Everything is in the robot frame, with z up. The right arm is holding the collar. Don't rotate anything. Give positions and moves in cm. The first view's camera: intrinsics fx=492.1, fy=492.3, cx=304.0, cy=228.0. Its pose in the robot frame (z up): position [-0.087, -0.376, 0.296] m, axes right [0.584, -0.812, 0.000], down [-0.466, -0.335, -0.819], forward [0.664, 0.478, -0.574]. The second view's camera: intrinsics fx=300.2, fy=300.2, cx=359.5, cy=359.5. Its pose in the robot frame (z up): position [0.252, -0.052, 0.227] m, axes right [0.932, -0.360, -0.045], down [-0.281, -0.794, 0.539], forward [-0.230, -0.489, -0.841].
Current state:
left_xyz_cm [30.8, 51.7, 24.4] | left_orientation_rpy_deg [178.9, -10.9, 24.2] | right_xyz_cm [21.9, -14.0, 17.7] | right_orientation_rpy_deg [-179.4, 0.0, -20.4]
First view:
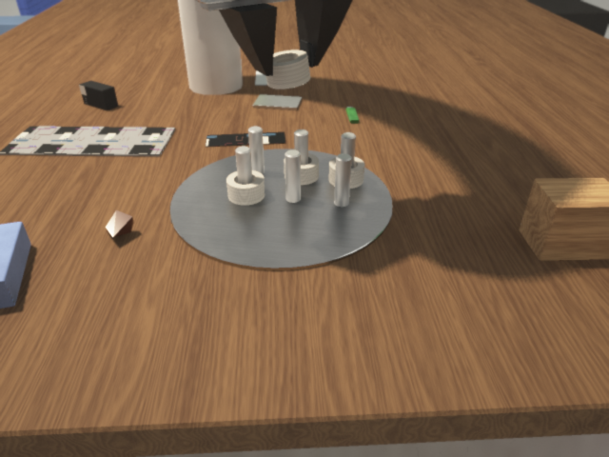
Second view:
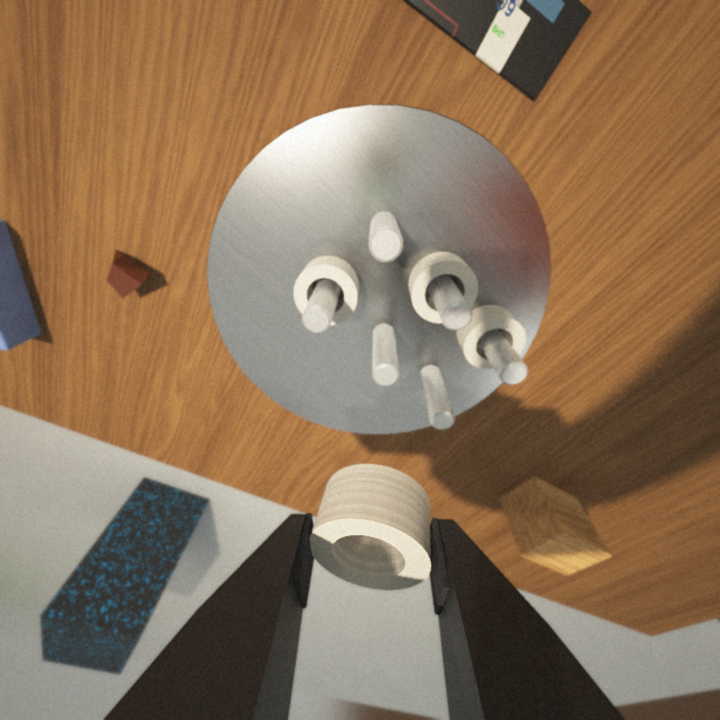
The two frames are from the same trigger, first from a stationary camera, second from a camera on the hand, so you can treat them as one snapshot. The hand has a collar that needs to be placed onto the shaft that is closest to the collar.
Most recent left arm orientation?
[178.9, -10.9, 24.2]

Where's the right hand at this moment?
[21.9, -14.0, 17.7]
